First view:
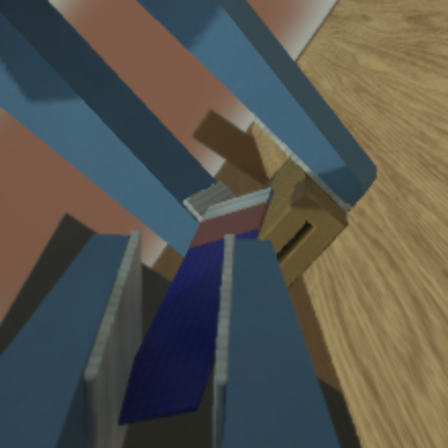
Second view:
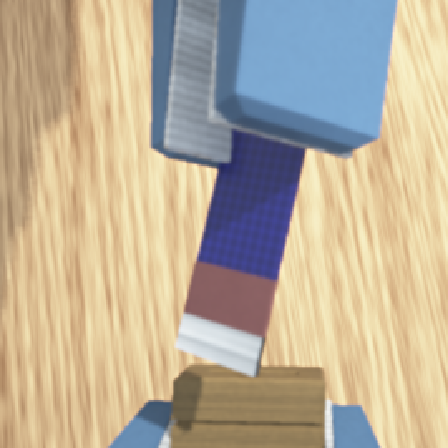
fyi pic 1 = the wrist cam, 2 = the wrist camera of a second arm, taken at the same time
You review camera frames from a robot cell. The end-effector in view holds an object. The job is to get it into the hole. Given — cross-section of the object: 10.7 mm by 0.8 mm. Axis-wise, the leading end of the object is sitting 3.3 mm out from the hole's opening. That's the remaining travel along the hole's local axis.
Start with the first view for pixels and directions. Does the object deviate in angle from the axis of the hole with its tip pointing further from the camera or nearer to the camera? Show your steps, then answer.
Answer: If it were straight, the object would be seen about 25° from end-on
It's seen about 35° from end-on
Its rear end leans 35 - 25 = 10° further from the camera, so its tip points nearer to the camera
=> Nearer
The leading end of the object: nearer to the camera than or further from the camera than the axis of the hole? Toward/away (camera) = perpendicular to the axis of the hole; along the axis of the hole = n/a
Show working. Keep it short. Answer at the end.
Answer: The first view: tip at [240, 199], hole at [287, 250]
The second view: tip at [214, 361], hole at [252, 371]
Let g be the gap along the axis, d the offset away from the first view's camera, and s the offset to the right in the first view
s ≈ -8.0 mm
In the first view it looks -6.6 mm out along the axis: 0.48 g + 0.88 d + 0.07 s = -6.6
In the second view it looks 1.0 mm out along the axis: 0.98 g + 0.09 d + 0.18 s = 1.0
Solving: g = 3.3 mm, d = -8.7 mm
=> Nearer
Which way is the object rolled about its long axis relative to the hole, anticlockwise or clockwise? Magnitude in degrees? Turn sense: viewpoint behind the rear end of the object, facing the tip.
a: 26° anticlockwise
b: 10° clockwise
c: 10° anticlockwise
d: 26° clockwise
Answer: d
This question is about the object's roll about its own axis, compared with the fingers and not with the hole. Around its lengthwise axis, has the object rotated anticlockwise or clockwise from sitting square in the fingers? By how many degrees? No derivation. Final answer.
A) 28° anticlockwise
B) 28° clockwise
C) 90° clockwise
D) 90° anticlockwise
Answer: A
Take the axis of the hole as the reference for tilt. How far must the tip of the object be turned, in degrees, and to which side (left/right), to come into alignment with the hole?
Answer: 7 degrees, left
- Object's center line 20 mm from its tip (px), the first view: [201, 291]
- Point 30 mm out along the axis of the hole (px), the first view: [279, 392]
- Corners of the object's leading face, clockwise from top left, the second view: [174, 347], [179, 347], [257, 375], [253, 376]
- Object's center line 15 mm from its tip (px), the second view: [245, 226]
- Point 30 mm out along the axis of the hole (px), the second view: [258, 143]
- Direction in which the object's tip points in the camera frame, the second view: [-0.21, 0.97, -0.09]
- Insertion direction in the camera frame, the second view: [-0.02, 0.99, -0.11]
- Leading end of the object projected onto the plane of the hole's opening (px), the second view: [213, 393]
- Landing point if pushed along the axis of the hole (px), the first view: [243, 189]
